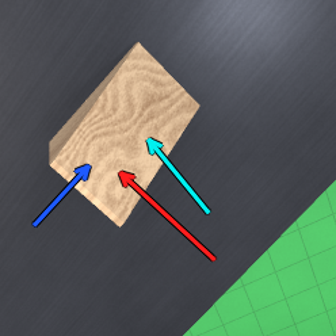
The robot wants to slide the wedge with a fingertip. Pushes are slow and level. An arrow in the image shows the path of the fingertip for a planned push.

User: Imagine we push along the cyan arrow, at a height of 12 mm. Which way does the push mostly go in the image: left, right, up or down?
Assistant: up

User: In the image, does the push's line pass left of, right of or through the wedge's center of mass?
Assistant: Right of it

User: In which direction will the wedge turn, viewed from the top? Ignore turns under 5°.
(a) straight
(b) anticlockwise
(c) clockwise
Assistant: b
